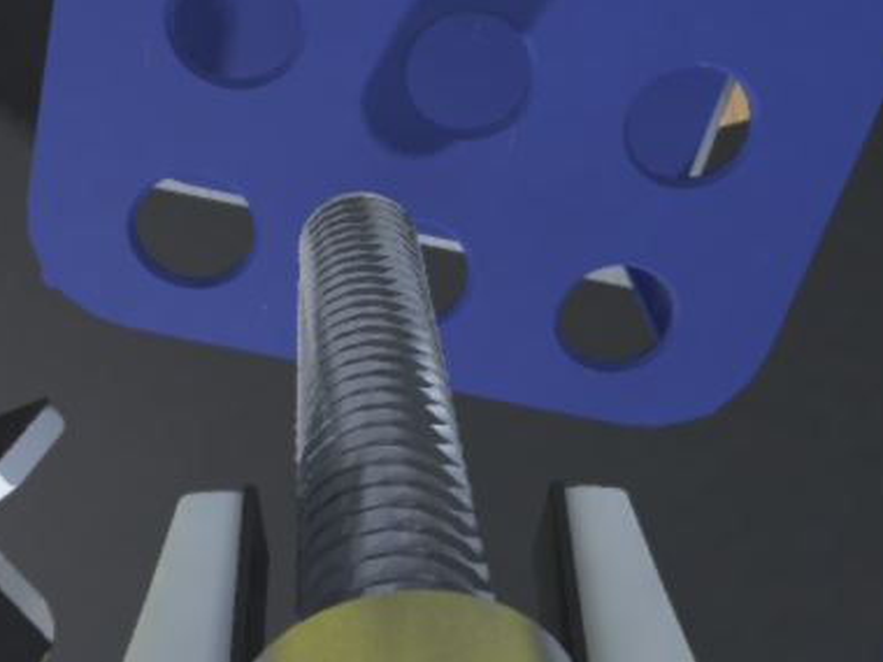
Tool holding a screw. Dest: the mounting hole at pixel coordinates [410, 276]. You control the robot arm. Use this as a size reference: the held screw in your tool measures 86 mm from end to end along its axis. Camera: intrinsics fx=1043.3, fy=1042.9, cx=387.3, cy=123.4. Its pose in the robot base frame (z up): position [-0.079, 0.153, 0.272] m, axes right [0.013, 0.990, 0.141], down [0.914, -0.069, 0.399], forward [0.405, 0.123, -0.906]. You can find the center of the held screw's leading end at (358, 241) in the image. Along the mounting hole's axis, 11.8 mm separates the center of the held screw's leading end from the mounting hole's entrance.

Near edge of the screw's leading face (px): (356, 192)
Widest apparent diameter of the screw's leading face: 108 px
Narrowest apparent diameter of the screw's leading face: 96 px
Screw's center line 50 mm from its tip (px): (384, 503)
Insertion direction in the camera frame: [-0.02, -0.38, 0.93]
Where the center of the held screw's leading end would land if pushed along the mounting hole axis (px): (359, 202)
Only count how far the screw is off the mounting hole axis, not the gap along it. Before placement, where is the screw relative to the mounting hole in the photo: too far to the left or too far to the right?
It's too far to the left.
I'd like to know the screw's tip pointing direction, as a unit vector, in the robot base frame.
[0.04, 0.07, -1.00]
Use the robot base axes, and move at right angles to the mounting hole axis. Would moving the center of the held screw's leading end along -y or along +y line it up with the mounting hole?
+y
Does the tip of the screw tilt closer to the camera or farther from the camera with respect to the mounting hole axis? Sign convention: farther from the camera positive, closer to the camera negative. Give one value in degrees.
1
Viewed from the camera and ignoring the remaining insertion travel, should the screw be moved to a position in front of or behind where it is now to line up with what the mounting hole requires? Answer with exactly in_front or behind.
behind
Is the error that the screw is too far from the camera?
No
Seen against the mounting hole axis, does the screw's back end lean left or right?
Right
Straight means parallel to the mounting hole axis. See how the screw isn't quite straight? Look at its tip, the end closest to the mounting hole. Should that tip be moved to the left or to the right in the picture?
Right
